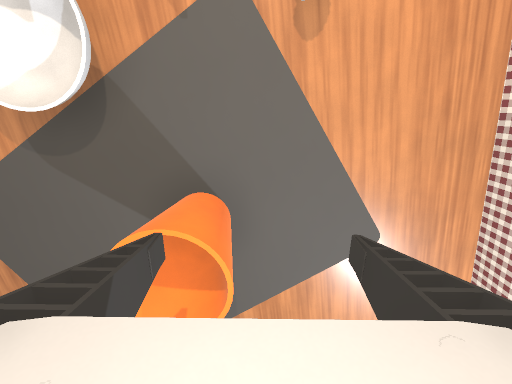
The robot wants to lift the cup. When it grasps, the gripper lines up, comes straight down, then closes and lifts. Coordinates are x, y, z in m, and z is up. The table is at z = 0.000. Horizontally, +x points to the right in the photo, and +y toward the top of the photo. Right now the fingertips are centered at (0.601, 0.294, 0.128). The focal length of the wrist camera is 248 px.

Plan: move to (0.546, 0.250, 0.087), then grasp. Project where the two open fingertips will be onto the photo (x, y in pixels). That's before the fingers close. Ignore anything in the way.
(113, 270) and (240, 272)

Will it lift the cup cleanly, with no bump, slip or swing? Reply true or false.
true

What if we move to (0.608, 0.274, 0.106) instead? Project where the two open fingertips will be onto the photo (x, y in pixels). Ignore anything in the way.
(193, 255) and (343, 257)

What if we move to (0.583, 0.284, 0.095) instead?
(155, 232) and (298, 233)
